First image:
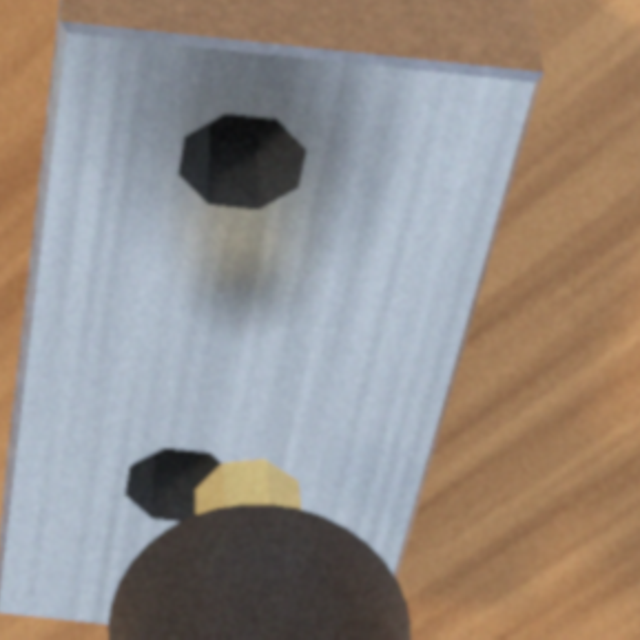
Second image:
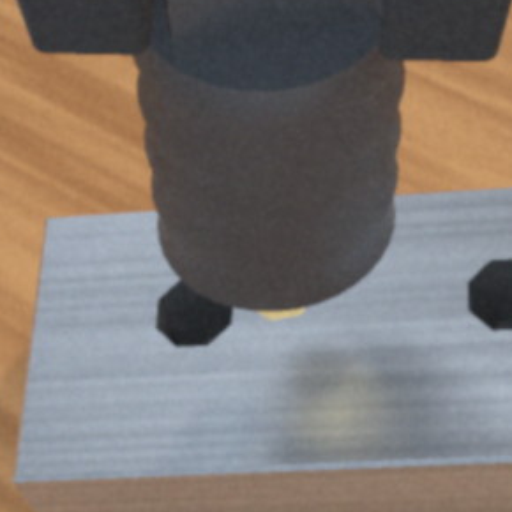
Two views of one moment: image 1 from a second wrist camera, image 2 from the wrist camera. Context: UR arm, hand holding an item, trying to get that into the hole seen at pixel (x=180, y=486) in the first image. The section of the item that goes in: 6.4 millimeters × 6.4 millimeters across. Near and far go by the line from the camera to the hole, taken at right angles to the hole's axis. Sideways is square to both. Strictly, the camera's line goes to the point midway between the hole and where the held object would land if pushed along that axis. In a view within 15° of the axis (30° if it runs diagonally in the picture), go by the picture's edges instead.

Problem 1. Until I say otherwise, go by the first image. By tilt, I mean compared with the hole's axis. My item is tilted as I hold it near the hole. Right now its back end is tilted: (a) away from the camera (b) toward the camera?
b
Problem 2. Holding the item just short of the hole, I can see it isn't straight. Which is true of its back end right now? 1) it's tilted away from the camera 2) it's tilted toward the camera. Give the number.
2
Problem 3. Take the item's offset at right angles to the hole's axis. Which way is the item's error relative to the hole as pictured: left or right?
Right
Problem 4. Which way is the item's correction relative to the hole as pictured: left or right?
Left
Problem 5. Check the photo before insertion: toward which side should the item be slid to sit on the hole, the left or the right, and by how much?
The left, 4.4 mm
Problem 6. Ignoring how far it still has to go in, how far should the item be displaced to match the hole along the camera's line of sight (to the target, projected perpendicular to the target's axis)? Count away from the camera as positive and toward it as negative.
+9.5 mm
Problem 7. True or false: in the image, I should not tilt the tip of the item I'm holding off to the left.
True
